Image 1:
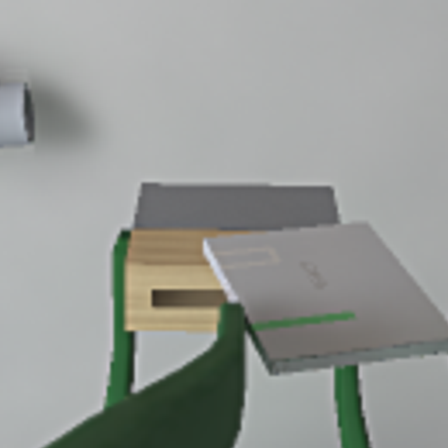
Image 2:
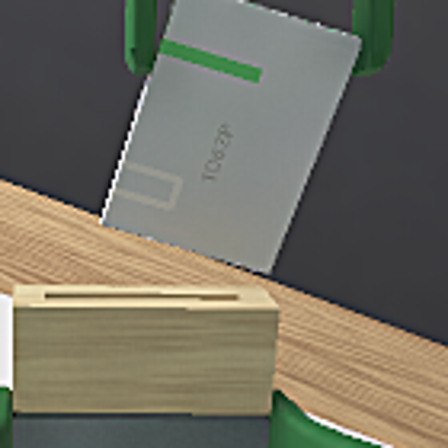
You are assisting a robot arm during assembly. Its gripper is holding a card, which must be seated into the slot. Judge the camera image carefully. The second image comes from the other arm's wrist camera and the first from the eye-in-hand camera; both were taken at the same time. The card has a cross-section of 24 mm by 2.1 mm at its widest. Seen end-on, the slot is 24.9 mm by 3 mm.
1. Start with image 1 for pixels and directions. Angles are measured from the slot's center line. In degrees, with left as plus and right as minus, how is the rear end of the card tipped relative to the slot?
-15°
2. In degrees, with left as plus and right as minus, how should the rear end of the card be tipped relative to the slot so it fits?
+15°
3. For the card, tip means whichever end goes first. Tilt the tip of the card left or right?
Right
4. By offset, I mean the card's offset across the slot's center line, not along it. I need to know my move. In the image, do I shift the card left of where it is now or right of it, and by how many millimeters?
Left of it, 7.5 mm
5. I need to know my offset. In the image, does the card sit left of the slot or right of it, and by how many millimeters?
Right of it, 7.5 mm
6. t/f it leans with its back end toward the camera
false
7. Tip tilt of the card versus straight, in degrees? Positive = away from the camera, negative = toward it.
-6°
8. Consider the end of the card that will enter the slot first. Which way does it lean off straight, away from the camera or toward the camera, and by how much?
Toward the camera, 6°
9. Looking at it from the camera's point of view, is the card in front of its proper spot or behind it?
front
